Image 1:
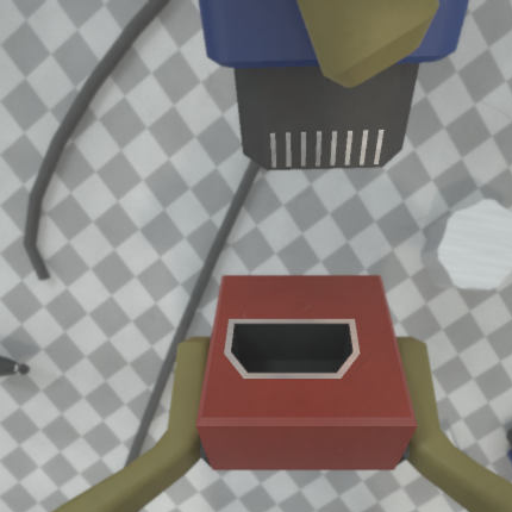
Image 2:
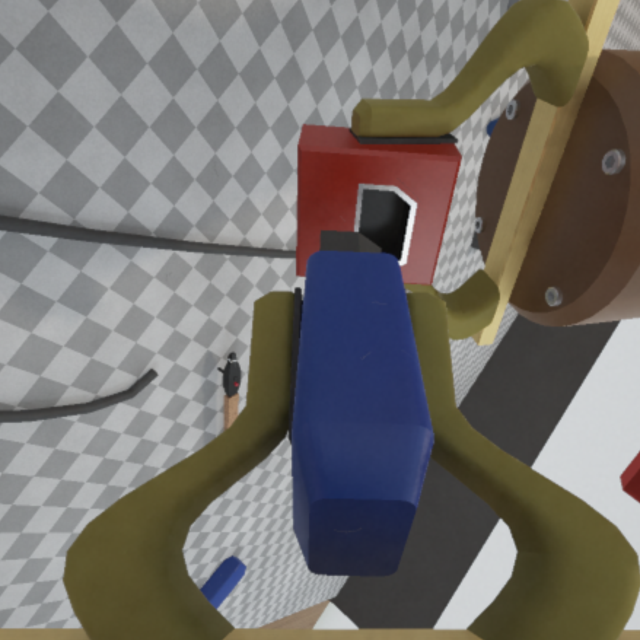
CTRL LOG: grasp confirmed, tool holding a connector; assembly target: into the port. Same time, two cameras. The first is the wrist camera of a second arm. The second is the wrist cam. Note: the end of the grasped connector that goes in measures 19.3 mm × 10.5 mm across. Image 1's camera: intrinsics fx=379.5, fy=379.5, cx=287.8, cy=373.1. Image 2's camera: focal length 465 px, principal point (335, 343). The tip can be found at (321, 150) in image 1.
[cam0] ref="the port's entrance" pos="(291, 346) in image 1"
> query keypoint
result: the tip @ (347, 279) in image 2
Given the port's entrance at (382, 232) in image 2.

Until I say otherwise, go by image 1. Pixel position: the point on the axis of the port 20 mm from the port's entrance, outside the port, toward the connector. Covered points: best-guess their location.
(293, 237)
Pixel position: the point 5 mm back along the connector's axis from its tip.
(324, 102)
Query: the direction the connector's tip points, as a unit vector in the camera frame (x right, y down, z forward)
[0.02, 0.60, 0.80]
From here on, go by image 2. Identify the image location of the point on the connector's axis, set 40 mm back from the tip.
(354, 468)
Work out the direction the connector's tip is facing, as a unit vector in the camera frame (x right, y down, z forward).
[0.00, -0.66, 0.75]
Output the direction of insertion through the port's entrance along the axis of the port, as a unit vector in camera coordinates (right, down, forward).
[0.02, -0.64, 0.77]
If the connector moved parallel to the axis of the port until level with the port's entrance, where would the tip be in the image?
(347, 215)
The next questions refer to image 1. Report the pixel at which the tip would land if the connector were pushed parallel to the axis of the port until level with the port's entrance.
(311, 311)
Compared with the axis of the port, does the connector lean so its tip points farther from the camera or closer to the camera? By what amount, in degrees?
Farther, 1°
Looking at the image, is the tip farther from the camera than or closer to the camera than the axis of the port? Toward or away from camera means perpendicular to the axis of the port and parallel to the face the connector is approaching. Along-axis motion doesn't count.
Farther
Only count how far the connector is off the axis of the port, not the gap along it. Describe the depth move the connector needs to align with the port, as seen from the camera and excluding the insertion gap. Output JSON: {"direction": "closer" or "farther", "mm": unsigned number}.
{"direction": "closer", "mm": 8.6}
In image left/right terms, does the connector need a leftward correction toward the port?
Yes
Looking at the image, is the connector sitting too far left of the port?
No
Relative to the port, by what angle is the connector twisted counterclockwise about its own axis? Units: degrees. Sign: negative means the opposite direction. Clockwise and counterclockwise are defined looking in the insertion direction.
1
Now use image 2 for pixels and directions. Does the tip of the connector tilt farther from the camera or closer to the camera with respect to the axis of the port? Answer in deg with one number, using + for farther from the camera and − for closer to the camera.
-1
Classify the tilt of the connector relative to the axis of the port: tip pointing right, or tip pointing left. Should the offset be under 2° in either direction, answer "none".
none
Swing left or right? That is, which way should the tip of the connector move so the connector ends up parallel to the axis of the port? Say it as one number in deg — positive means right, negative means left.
1
